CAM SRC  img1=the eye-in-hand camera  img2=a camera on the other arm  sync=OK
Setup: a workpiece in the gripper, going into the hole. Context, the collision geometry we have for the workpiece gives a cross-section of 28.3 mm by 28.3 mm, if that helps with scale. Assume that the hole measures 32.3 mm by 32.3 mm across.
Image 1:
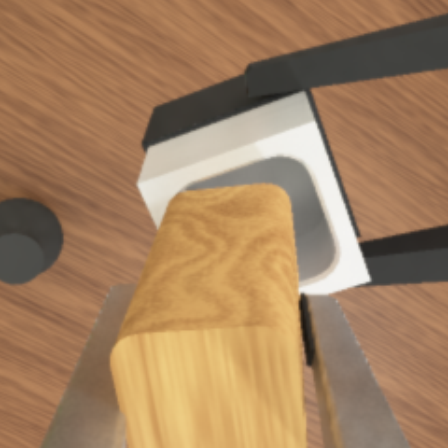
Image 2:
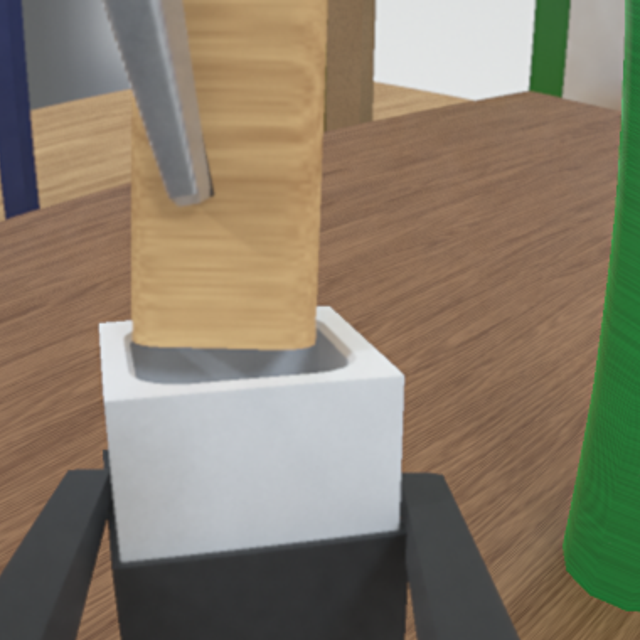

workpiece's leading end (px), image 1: (232, 244)
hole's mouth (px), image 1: (255, 233)
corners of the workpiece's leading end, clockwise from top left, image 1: (162, 193), (288, 180), (300, 293), (181, 302)
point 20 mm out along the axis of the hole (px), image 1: (258, 277)
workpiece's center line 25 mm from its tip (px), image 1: (224, 298)
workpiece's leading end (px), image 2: (227, 327)
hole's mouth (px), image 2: (234, 345)
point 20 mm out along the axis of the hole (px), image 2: (230, 220)
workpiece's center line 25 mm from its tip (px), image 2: (230, 174)
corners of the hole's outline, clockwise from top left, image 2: (127, 328), (309, 314), (362, 367), (137, 386)
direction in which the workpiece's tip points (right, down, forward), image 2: [-0.03, 0.94, 0.34]
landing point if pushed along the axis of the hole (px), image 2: (227, 336)
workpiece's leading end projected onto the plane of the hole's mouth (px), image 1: (232, 241)
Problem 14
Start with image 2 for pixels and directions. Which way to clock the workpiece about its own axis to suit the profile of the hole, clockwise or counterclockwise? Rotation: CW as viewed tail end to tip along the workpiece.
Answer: counterclockwise
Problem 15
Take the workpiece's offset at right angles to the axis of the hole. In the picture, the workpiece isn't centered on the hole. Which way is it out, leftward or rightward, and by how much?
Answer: Leftward, 1.0 mm
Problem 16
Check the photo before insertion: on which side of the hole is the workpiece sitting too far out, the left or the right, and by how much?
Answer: The left, 1.0 mm
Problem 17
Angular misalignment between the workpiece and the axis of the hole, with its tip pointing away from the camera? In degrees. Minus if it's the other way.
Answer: -3.0
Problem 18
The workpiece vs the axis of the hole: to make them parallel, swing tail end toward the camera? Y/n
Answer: yes
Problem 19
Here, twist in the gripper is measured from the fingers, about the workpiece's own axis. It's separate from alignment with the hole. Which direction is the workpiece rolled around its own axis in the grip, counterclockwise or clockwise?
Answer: counterclockwise
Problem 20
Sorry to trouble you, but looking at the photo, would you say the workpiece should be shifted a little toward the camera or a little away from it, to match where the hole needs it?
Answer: toward
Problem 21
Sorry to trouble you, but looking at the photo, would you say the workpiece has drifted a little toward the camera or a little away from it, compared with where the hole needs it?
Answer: away
